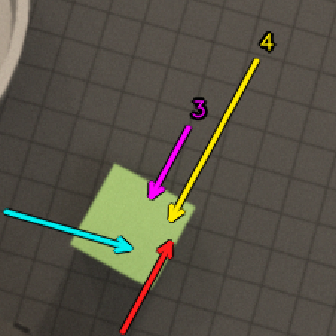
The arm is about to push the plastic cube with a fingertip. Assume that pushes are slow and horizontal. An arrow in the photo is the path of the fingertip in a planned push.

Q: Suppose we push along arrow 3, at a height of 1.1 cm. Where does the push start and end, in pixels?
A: From (188, 127) to (151, 196)

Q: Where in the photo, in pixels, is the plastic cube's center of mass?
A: (134, 226)

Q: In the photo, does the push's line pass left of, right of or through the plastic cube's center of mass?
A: Through it

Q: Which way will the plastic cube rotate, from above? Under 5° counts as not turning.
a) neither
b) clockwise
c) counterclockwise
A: a
